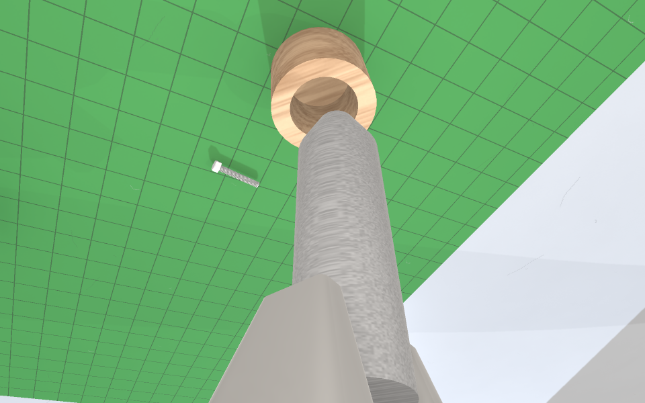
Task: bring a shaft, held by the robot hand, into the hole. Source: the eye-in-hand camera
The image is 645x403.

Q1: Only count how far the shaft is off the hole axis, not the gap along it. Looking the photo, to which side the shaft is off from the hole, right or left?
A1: Right
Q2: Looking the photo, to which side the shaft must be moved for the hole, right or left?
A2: Left
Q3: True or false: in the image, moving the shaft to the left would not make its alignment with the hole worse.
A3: True
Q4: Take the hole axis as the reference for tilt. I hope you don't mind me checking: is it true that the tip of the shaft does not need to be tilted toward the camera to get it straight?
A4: Yes
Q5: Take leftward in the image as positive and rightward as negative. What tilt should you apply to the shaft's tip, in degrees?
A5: 5.0°
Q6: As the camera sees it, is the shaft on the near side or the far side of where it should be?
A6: the near side
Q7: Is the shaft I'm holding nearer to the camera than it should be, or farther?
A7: It's nearer than it should be.
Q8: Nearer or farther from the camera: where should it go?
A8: farther
